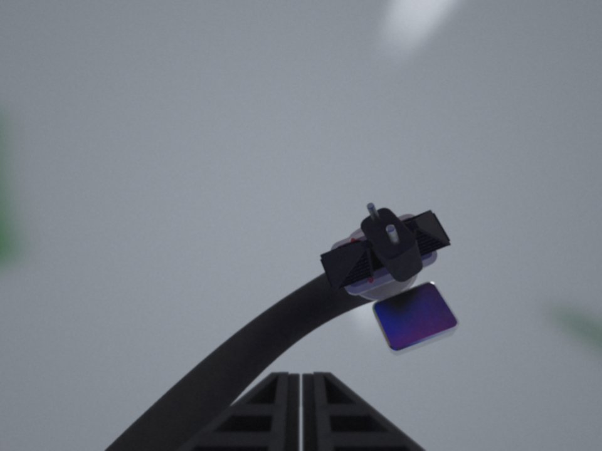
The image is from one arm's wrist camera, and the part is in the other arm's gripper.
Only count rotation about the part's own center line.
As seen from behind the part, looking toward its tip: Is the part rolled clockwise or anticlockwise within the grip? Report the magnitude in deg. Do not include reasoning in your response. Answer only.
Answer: clockwise, 8.8°
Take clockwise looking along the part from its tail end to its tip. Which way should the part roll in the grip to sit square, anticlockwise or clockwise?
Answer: anticlockwise
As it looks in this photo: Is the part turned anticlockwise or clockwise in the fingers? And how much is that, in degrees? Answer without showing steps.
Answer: anticlockwise, 8.8°
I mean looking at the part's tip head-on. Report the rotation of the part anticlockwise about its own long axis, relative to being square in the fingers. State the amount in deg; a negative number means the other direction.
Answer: 8.8
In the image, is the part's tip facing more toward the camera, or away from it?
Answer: toward
